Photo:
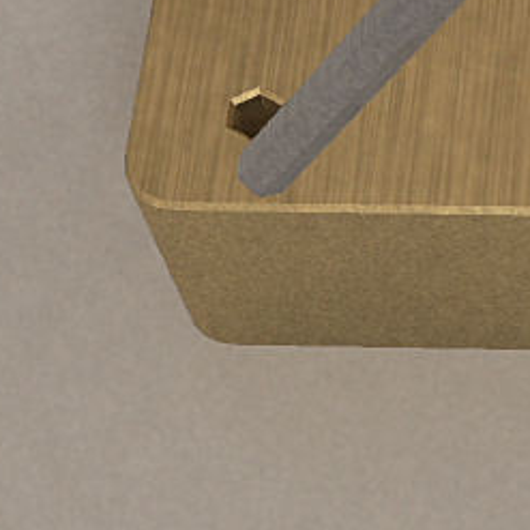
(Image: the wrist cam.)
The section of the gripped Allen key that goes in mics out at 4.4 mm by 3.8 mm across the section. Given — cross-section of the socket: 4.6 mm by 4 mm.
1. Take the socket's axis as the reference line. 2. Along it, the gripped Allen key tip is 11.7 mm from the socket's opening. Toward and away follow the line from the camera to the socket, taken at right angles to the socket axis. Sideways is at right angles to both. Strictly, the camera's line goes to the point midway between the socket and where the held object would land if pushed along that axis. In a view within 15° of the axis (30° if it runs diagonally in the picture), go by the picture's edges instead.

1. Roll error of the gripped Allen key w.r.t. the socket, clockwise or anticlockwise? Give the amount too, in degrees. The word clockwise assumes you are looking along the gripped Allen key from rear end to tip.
3 deg anticlockwise

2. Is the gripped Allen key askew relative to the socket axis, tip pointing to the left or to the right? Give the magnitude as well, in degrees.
32 deg left

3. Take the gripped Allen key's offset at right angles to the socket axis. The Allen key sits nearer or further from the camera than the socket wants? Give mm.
Nearer, 14.6 mm.

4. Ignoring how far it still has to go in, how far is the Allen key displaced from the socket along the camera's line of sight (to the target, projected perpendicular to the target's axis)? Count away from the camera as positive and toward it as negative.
-14.6 mm

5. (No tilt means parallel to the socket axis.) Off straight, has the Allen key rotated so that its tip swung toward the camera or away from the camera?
Away from the camera

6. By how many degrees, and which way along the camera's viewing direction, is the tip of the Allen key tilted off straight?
17° away from the camera
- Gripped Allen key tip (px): (259, 175)
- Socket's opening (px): (255, 113)
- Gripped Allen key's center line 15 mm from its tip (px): (343, 84)
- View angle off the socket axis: 37 deg
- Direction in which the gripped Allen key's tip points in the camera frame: [-0.55, 0.34, 0.76]
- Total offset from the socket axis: 1.47 cm
